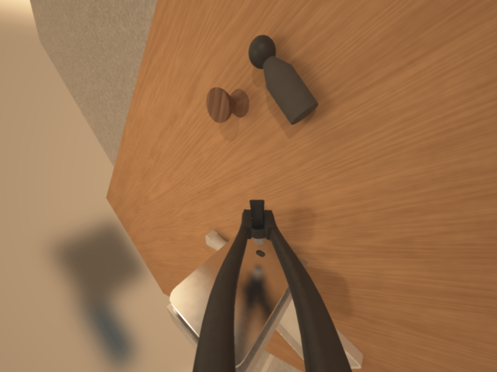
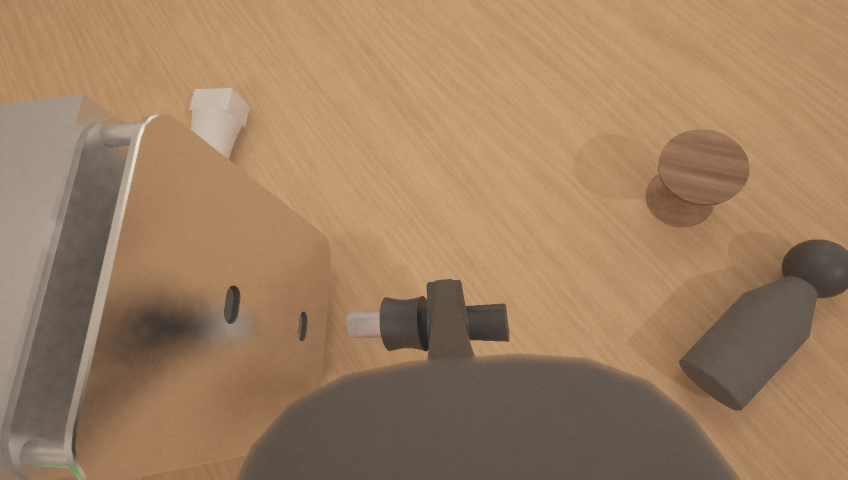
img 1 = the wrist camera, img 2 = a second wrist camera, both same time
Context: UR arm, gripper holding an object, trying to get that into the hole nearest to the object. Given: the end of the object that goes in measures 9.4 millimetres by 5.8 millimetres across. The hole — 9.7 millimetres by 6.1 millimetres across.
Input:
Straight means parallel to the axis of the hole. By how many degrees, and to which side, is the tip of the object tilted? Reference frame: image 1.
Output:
3° to the right

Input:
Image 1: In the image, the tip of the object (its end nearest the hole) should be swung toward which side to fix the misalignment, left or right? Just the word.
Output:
left

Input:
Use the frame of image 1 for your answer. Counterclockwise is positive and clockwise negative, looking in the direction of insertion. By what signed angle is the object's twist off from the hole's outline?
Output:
+33°

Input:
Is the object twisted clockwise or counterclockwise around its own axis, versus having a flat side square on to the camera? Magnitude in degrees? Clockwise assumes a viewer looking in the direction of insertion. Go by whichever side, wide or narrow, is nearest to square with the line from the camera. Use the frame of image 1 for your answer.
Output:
Can't tell exactly from this view: probably between 26 deg clockwise and 6 deg counterclockwise. I'd look again from closer, or from another side.

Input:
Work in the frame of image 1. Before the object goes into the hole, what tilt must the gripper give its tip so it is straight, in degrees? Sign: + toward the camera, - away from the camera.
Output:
+7°

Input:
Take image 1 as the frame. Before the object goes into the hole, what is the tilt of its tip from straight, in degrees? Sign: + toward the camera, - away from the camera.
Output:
-7°

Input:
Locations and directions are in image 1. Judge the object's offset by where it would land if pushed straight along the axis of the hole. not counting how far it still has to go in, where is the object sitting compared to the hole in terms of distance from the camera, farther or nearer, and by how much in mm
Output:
nearer, 3 mm

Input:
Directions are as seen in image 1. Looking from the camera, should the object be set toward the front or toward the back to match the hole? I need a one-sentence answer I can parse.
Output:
It should be set toward the back.

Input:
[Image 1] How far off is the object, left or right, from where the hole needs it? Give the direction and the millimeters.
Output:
2 mm left

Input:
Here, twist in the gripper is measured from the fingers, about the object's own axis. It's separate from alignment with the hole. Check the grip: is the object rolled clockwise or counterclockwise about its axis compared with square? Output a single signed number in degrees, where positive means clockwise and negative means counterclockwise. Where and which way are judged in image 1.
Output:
4
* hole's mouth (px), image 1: (260, 253)
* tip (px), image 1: (259, 242)
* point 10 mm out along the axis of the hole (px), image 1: (260, 246)
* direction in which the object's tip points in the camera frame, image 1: [0.07, 0.81, 0.58]
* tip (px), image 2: (351, 324)
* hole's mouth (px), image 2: (302, 326)
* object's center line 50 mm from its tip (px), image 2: (499, 322)
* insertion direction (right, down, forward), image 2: [-0.98, 0.05, 0.20]
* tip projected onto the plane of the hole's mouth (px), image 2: (299, 325)
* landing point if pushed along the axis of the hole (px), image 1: (258, 255)
